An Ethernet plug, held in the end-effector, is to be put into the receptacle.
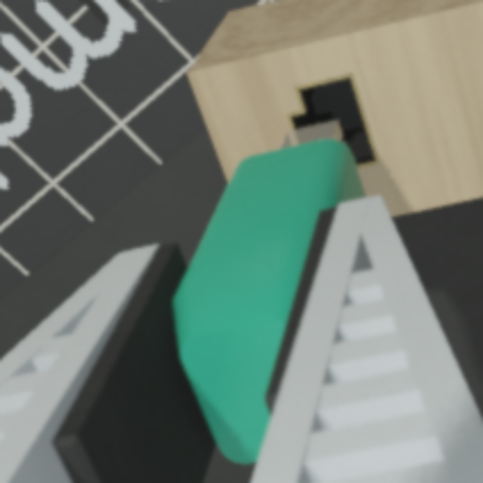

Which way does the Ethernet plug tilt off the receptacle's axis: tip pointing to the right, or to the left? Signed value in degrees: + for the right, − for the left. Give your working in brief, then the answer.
Tip at [326, 166]
50 mm back along its center line: [262, 381]
If it were straight, that would be at [262, 381]
The difference has a component of 0.2 px to the right
At about 11.15 px/mm, that's 0.2 / 11.15 = 0.0 mm
Its tail end leans asin(0.0 / 50) = 0° that way
=> 0

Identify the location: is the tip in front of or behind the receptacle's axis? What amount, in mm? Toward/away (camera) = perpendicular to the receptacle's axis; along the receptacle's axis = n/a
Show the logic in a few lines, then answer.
Tip at [326, 166], receptacle at [337, 125]
Gap along the axis ≈ 7.3 mm
Pushed straight in, it lands at [332, 145]
Its miss has a component of 20.4 px away from the viewer
Scale that way ≈ 6.97 px/mm
Offset = 20.4 / 6.97 = 2.9 mm
=> 2.9 mm behind

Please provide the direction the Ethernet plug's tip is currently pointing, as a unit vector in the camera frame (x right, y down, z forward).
[0.00, -0.48, 0.88]

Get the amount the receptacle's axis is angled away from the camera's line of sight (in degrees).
22

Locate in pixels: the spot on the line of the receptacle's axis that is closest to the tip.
[331, 146]

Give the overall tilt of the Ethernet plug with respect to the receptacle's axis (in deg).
0
